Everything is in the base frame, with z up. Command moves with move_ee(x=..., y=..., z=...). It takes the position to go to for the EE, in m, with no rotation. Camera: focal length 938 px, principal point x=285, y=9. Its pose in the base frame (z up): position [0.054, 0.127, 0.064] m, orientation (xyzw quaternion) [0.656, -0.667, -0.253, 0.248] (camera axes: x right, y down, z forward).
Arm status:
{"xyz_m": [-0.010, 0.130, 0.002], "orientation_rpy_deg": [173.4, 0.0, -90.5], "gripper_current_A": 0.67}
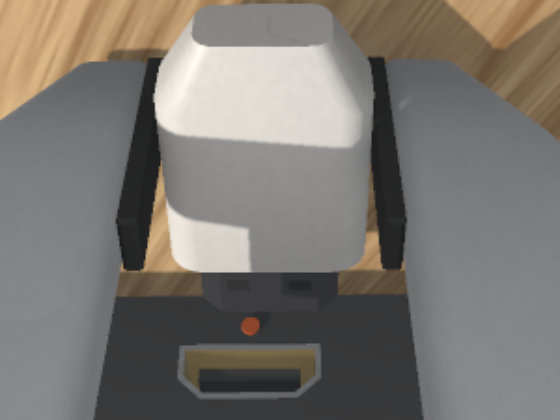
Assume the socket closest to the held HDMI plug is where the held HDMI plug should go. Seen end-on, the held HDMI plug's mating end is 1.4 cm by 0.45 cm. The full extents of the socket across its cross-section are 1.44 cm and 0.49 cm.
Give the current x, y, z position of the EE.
[-0.010, 0.130, 0.002]

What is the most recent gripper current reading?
0.67 A

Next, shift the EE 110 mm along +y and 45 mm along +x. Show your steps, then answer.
Now at [-0.010, 0.130, 0.002]
Move by [0.045, 0.110, 0.000]
x: -0.010 + 0.045 = 0.035
y: 0.130 + 0.110 = 0.240
z: 0.002 + 0.000 = 0.002
Answer: move_ee(x=0.035, y=0.240, z=0.002)
